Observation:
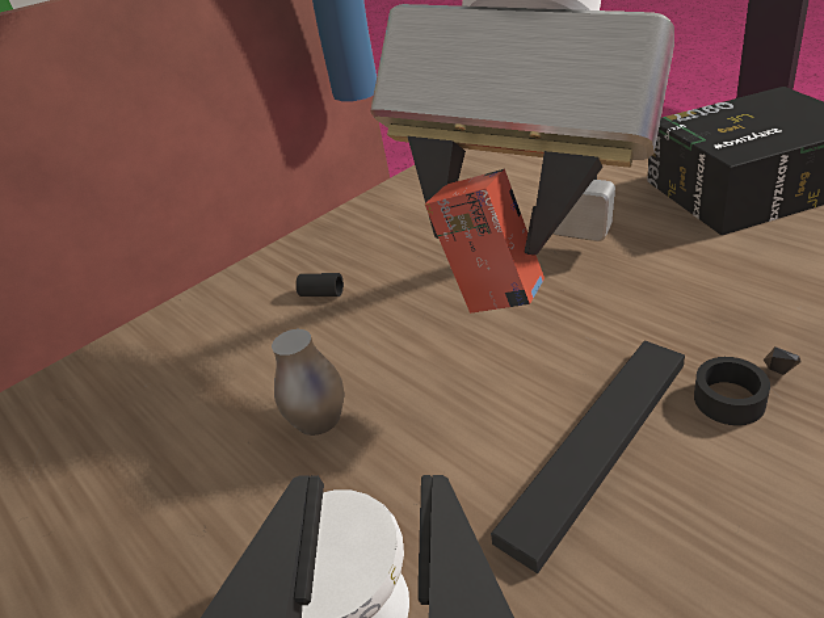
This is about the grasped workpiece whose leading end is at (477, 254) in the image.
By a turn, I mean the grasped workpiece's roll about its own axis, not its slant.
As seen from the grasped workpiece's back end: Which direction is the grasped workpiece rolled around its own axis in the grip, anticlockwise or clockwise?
Clockwise
